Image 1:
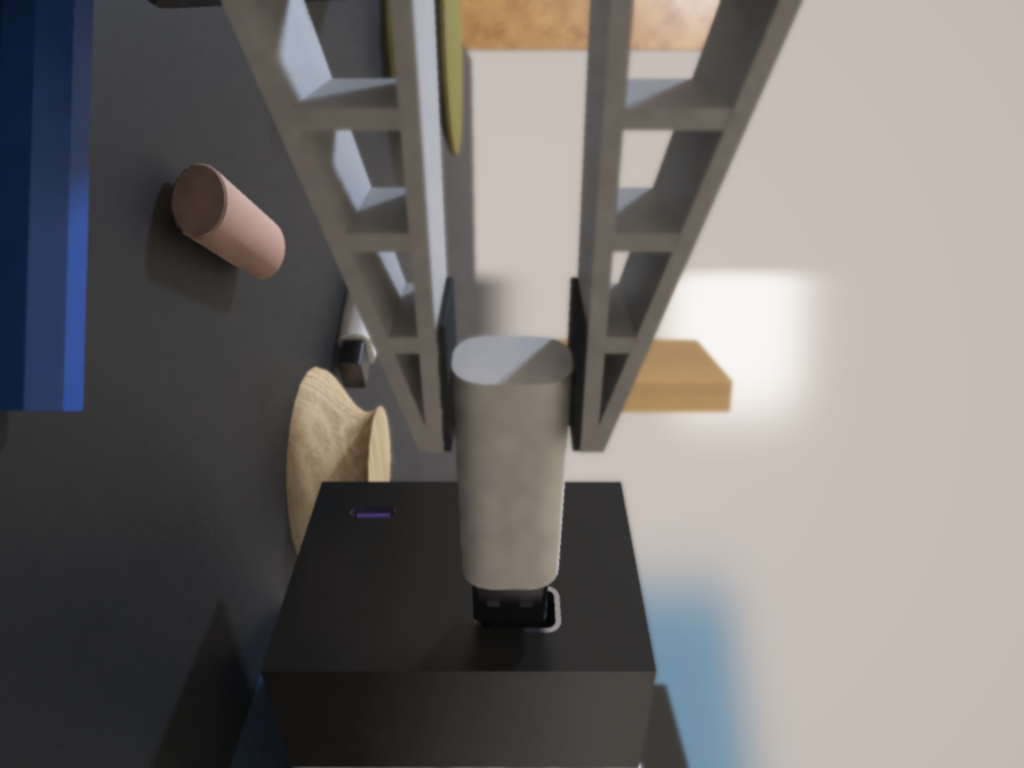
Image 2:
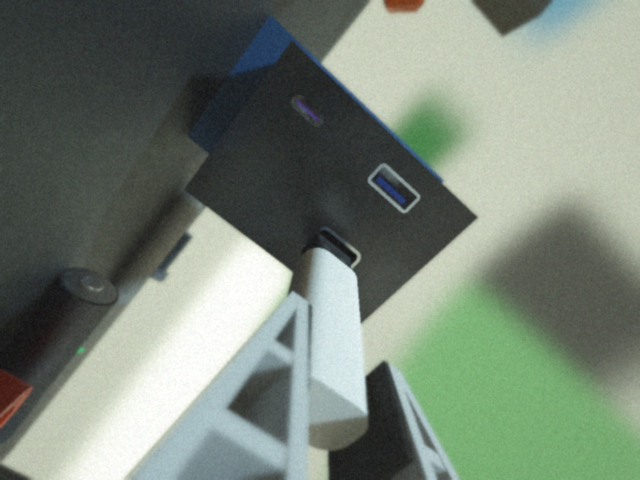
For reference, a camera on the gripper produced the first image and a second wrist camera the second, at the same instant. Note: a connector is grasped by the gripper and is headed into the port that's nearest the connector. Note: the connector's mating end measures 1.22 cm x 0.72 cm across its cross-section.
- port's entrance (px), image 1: (517, 608)
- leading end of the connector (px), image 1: (509, 604)
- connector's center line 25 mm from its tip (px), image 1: (510, 499)
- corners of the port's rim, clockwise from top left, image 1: (480, 590), (553, 590), (556, 628), (479, 628)
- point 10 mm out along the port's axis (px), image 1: (517, 568)
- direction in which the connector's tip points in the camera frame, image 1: [-0.01, 0.81, 0.59]
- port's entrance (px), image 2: (332, 252)
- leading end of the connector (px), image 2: (326, 255)
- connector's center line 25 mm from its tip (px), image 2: (322, 309)
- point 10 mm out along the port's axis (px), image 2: (332, 269)
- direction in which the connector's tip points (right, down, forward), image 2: [0.05, -0.41, 0.91]
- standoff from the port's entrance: 2 mm
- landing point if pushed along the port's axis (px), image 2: (326, 251)
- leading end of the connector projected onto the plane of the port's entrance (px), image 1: (509, 612)

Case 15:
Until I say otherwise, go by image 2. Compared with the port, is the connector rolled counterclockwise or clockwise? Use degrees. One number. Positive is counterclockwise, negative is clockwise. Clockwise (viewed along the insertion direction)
0

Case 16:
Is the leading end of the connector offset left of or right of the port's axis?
left

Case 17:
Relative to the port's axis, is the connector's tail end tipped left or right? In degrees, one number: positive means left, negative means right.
1

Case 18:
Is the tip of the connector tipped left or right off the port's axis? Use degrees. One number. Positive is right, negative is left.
1

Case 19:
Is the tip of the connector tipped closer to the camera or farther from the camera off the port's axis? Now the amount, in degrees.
2 degrees closer

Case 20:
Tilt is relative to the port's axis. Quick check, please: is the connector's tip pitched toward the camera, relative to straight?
Yes

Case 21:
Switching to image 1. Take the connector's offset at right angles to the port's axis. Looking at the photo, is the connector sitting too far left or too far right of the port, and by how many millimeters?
Too far left, 1 mm
